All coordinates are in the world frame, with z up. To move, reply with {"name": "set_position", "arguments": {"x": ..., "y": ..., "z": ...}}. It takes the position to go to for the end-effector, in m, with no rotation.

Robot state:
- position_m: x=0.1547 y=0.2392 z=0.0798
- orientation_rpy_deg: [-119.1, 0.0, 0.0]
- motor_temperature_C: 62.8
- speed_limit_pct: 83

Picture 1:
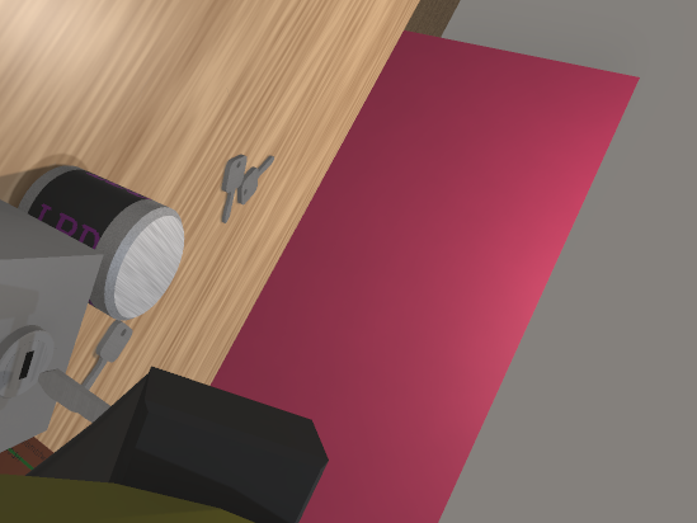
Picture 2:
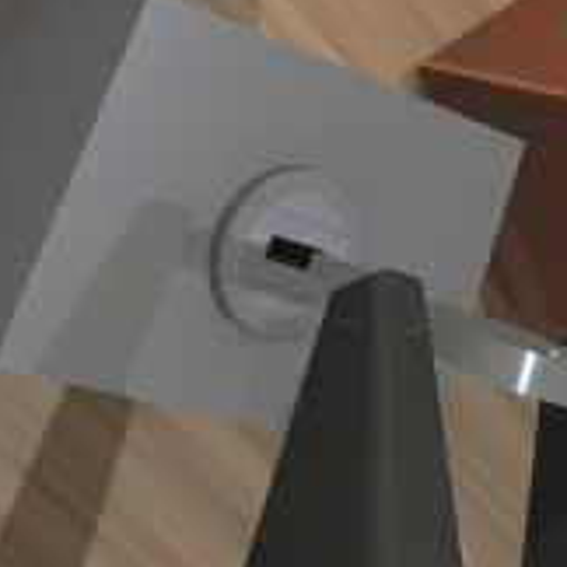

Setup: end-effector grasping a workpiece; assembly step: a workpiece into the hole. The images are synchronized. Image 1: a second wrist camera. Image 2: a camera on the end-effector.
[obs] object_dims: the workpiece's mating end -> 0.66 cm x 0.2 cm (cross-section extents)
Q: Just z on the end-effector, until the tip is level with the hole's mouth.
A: {"name": "set_position", "arguments": {"x": 0.1547, "y": 0.2392, "z": 0.0748}}
